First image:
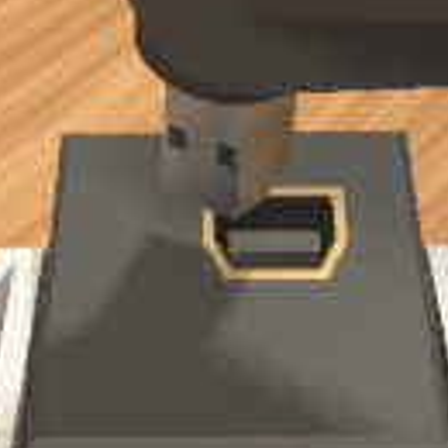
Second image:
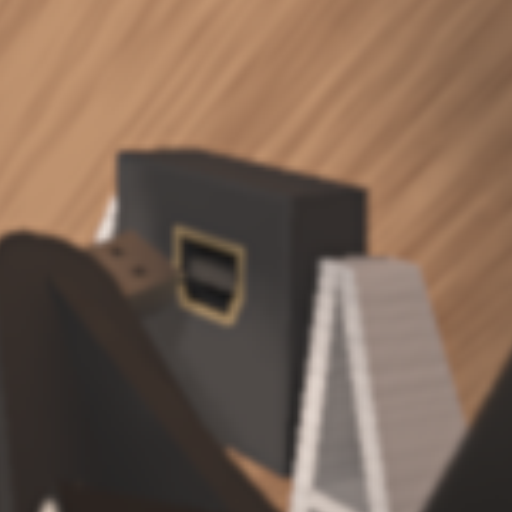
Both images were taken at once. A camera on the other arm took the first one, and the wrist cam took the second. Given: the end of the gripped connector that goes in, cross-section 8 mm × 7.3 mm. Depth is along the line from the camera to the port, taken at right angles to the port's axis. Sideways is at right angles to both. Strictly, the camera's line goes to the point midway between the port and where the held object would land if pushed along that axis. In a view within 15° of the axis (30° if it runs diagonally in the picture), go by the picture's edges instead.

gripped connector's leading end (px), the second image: (149, 274)
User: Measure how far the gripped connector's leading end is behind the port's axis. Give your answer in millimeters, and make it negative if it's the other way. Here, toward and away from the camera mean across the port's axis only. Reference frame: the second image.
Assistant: 3.8
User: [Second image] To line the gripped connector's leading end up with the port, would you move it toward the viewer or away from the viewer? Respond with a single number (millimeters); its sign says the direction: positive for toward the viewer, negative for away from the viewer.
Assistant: 3.8
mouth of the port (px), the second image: (207, 275)
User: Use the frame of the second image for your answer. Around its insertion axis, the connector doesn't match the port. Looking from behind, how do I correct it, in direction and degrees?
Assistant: Counter-clockwise by 23.4°
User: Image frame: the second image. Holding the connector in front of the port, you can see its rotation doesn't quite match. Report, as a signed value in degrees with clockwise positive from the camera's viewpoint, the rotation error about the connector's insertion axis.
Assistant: +23.4 degrees
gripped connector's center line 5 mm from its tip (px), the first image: (222, 119)
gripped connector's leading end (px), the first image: (217, 172)
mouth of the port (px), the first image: (274, 232)
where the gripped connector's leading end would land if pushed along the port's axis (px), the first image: (218, 237)
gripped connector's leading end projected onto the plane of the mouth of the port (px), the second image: (180, 269)
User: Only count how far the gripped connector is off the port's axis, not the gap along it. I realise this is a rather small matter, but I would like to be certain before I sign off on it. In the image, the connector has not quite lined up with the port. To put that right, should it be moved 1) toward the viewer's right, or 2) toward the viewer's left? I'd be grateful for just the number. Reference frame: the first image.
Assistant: 1
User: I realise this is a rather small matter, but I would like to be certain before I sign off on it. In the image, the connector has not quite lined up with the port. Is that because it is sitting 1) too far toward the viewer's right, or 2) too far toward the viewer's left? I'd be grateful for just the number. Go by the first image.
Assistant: 2
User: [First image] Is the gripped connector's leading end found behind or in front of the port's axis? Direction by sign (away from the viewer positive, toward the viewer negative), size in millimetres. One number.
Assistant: -0.5
